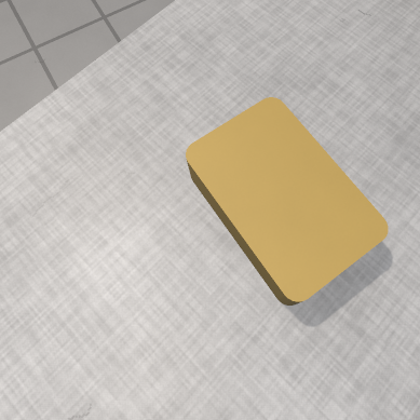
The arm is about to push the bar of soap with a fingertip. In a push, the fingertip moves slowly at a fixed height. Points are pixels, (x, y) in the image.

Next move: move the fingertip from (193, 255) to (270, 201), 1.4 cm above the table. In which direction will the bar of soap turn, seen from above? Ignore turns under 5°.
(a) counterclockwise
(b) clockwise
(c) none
c
